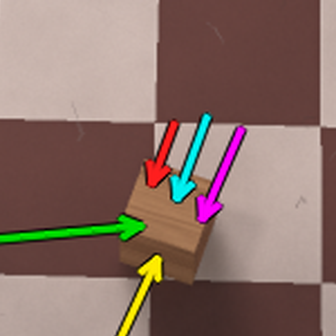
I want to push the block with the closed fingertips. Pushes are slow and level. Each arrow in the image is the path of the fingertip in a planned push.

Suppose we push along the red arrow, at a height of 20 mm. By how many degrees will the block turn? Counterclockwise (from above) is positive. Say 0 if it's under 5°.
30

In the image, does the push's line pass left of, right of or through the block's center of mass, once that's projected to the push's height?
Left of it

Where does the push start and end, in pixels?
From (174, 123) to (152, 183)
